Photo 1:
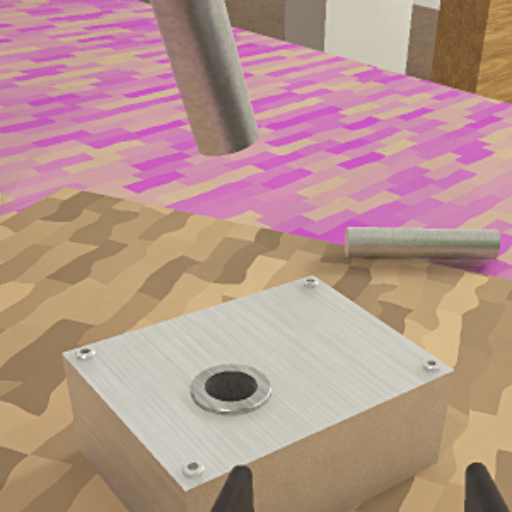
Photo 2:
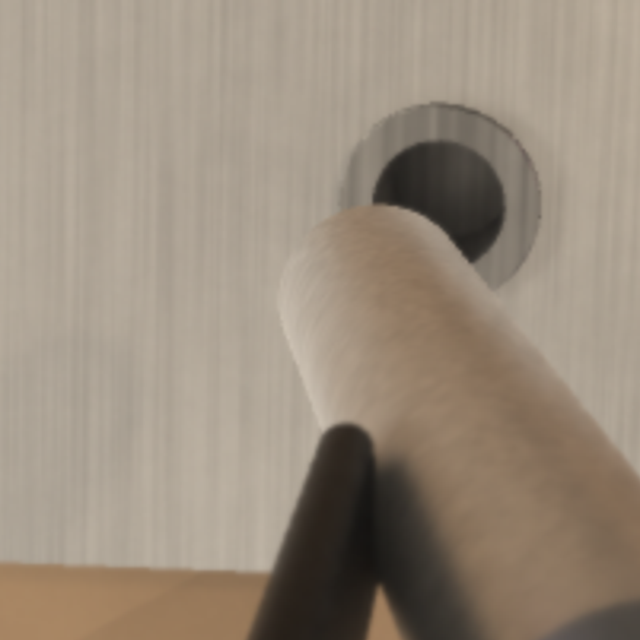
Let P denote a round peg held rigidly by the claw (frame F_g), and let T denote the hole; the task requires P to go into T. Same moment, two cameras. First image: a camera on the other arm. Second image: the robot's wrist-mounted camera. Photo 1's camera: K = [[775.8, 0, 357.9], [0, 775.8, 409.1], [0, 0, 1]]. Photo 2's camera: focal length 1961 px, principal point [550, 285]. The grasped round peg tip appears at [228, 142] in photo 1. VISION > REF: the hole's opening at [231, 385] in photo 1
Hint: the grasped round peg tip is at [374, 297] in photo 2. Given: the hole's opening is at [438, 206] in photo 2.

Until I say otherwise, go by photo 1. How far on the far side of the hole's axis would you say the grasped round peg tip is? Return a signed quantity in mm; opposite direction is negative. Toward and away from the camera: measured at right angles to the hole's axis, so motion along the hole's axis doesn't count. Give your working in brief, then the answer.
Tip at [228, 142], hole at [231, 385]
Gap along the axis ≈ 73.8 mm
Pushed straight in, it lands at [234, 384]
Its miss has a component of 1.7 px away from the camera
Scale that way ≈ 1.92 px/mm
Offset = 1.7 / 1.92 = 0.9 mm
So: 0.9
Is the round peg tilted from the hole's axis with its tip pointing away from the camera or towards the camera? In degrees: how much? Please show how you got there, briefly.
If it were straight, the round peg would be seen about 71° from end-on
It's seen about 70° from end-on
Its tail end leans 71 - 70 = 1° towards the camera, so its tip points away from the camera
So: 1° away
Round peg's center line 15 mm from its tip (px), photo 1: [210, 80]
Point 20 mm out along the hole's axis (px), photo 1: [229, 329]
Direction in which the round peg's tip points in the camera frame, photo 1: [0.17, 0.74, 0.65]
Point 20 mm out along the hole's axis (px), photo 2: [428, 224]
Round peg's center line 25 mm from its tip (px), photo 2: [426, 388]
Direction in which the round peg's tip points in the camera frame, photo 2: [-0.23, -0.25, 0.94]
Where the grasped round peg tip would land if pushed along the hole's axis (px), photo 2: [428, 208]
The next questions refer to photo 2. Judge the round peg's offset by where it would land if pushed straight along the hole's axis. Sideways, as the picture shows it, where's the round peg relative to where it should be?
Too far left
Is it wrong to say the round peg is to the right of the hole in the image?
Yes
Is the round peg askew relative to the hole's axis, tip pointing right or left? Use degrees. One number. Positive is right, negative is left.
-13
